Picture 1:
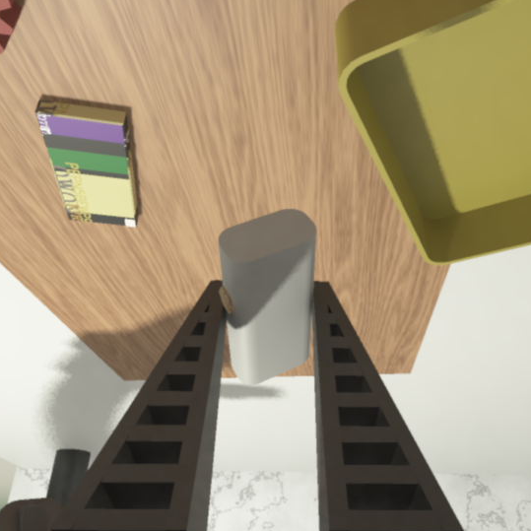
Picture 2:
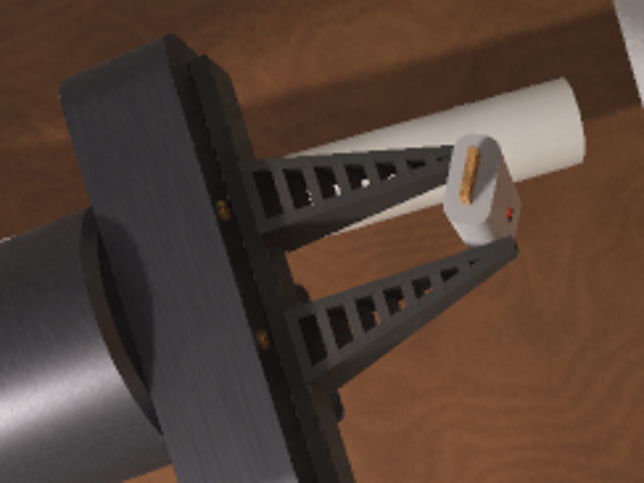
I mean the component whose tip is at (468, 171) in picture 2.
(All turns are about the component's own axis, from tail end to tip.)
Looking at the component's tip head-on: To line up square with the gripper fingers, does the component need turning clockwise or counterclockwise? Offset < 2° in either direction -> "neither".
Counterclockwise

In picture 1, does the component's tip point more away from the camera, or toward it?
Away
